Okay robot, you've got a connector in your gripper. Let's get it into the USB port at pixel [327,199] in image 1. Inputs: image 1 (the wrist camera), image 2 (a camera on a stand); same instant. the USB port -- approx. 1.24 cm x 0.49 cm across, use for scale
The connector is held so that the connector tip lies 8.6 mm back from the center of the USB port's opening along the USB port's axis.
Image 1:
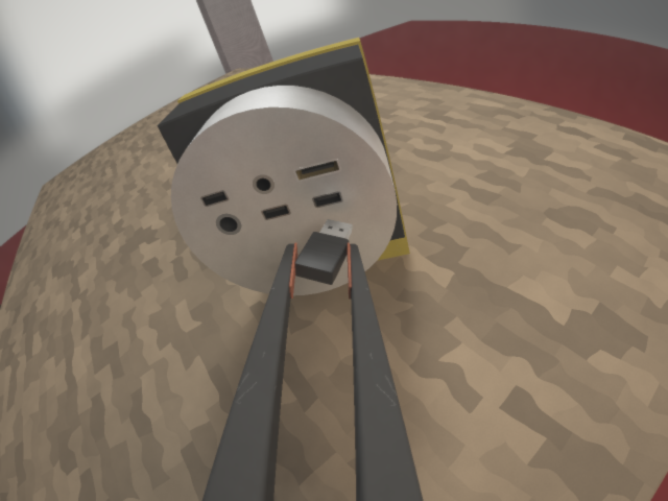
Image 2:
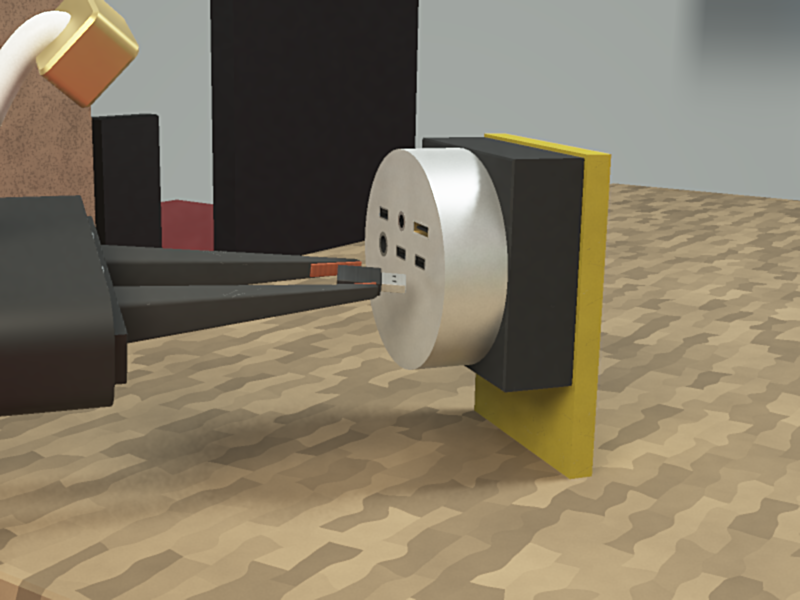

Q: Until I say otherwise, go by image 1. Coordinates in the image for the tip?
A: (339, 225)
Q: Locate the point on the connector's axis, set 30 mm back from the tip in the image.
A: (316, 268)
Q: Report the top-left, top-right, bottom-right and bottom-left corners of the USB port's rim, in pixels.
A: (313, 198), (339, 192), (341, 200), (316, 206)
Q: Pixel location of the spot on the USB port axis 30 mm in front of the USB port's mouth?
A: (326, 240)
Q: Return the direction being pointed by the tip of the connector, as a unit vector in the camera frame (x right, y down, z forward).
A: [0.33, -0.64, 0.70]
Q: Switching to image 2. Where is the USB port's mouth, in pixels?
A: (420, 262)
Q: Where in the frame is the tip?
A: (405, 283)
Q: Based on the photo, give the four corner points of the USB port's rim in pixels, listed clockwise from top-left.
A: (415, 255), (424, 259), (424, 269), (415, 264)
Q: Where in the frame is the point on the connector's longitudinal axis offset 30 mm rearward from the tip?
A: (344, 279)
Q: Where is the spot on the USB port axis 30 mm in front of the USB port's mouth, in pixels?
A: (362, 265)
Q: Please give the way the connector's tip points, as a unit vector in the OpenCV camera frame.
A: [1.00, 0.08, 0.06]
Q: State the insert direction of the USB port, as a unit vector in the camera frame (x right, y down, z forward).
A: [0.93, -0.06, 0.35]
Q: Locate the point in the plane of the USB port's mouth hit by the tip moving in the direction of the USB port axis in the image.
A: (421, 282)
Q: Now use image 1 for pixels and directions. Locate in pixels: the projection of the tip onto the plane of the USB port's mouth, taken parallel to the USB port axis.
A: (339, 214)
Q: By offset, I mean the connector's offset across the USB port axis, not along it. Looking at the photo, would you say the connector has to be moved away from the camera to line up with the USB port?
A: No
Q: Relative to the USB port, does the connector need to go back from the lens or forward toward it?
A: Forward toward the lens, 8.4 mm.
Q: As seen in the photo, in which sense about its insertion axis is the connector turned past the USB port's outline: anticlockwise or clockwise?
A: clockwise
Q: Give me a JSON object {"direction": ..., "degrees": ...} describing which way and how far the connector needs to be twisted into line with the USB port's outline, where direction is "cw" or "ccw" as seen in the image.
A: {"direction": "ccw", "degrees": 16}
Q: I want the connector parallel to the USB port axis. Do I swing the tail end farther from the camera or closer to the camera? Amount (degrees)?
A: closer, 1 degree
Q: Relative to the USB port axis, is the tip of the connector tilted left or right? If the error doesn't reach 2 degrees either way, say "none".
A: right
